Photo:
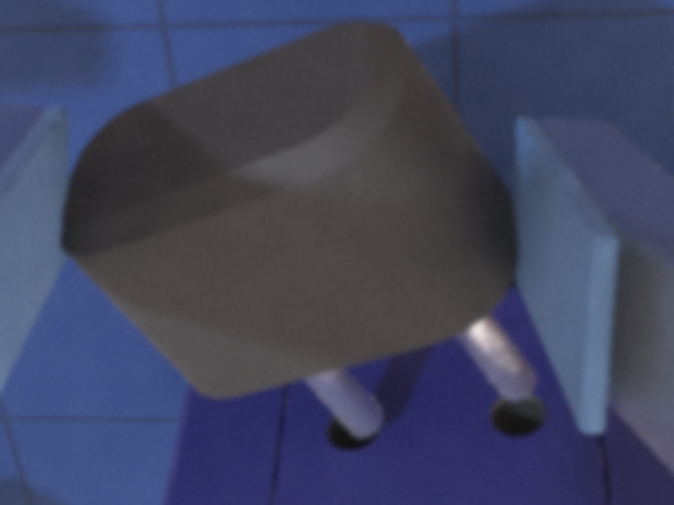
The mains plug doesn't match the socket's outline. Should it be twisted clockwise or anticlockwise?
anticlockwise
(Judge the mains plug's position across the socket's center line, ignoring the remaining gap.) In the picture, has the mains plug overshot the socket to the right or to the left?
It has overshot to the right.
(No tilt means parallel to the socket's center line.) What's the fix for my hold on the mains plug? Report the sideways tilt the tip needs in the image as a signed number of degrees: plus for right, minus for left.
-19°
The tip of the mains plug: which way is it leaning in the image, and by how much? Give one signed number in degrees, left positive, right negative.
-19°
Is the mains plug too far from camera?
No
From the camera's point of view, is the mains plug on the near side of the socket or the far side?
The near side.
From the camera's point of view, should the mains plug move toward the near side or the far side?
Toward the far side.
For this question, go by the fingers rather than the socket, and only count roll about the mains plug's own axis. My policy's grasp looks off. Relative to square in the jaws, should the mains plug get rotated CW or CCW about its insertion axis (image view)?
CCW
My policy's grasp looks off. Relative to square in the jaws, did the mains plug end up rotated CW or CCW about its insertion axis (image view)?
CW
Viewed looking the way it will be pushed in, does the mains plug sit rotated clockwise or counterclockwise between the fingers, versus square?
clockwise
